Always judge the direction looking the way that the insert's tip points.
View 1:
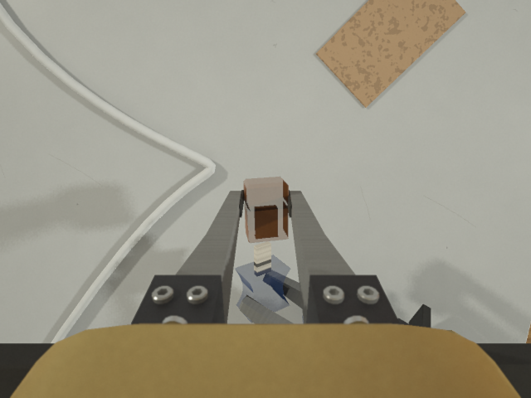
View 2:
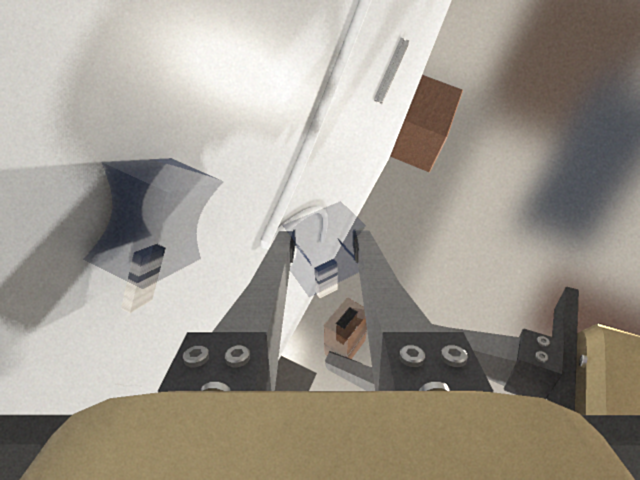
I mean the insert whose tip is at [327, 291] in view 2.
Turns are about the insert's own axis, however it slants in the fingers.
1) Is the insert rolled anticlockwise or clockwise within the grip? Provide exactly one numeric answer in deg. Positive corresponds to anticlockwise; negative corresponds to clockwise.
31

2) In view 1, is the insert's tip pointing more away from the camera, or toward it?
toward

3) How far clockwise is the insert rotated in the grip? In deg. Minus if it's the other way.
-31
